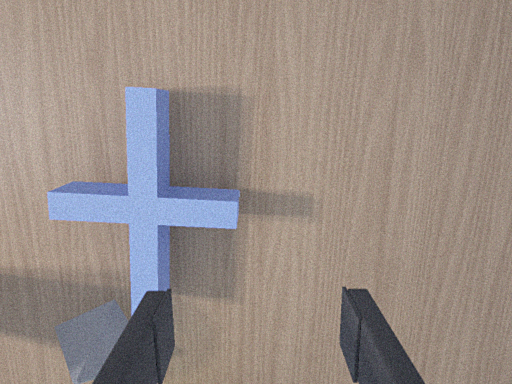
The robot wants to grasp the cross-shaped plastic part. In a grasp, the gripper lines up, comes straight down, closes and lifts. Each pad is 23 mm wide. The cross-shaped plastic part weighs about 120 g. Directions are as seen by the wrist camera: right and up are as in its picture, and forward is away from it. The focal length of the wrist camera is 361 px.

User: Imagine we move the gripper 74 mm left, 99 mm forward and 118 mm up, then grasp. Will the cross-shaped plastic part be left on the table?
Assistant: No
